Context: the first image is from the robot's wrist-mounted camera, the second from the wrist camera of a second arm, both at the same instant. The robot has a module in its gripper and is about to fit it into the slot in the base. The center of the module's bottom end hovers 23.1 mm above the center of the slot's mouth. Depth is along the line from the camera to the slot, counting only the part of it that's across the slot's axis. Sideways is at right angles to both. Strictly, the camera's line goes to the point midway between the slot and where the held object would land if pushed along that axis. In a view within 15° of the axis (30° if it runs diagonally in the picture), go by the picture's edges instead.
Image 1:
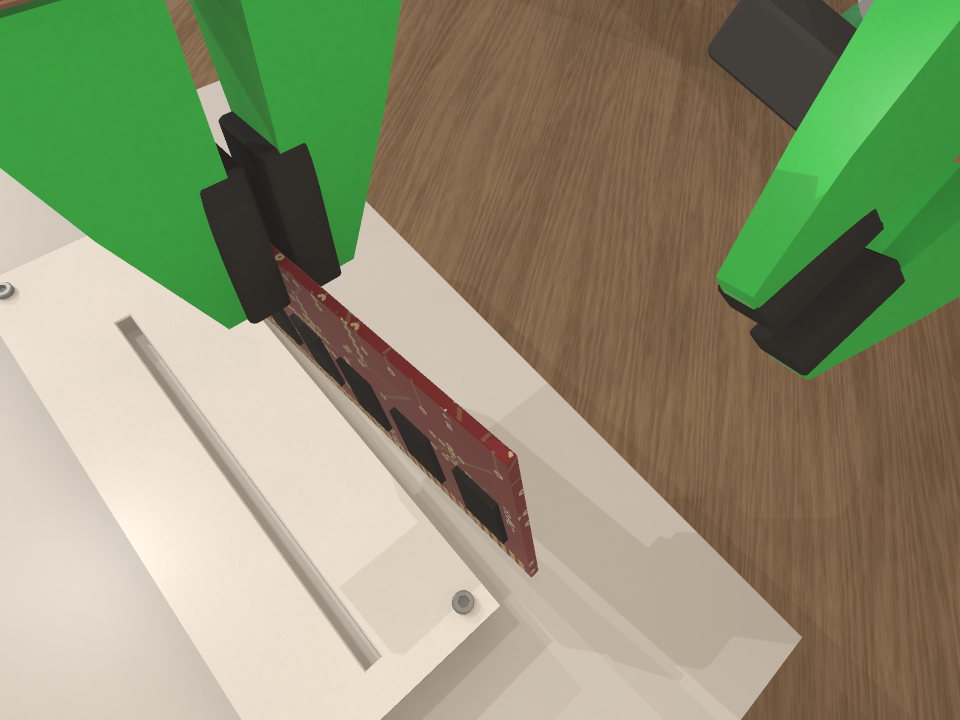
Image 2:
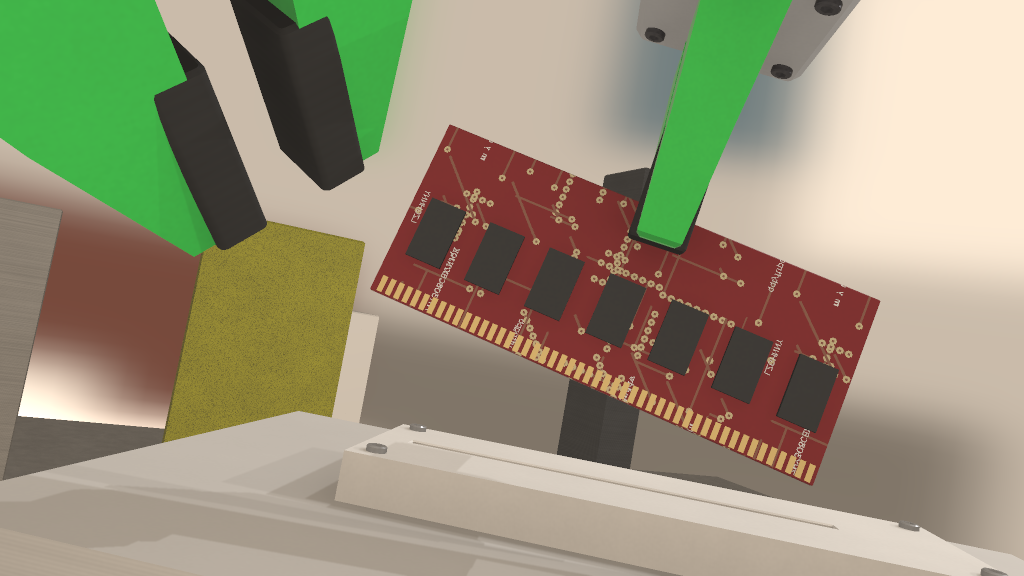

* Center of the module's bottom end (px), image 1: (353, 397)
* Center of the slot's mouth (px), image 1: (233, 471)
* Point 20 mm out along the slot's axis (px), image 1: (209, 436)
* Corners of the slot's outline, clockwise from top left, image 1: (116, 324), (131, 317), (379, 653), (363, 667)
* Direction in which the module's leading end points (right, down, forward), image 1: [0.13, 0.58, 0.81]
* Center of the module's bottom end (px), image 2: (582, 384)
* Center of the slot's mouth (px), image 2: (615, 482)
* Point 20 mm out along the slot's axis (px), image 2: (629, 399)
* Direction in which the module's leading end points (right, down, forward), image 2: [-0.41, 0.90, -0.15]
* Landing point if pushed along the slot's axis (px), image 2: (563, 494)
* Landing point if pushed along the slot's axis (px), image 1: (360, 441)

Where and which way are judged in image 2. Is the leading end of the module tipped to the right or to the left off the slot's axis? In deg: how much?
13 deg left

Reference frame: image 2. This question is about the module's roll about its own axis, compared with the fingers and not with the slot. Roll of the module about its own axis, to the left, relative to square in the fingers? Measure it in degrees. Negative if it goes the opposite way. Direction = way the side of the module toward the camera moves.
-1

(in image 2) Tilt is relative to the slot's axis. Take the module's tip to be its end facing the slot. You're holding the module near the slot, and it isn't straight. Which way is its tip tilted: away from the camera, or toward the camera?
toward

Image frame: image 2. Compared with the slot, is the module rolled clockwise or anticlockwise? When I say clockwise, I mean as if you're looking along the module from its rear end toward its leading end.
Anticlockwise

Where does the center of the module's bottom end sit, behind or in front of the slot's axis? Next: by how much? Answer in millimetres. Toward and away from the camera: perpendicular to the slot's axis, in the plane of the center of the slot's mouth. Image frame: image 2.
25.8 mm in front

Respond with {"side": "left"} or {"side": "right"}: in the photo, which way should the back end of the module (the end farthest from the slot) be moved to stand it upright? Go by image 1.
{"side": "right"}

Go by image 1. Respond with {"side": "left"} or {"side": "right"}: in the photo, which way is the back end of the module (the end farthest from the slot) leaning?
{"side": "left"}
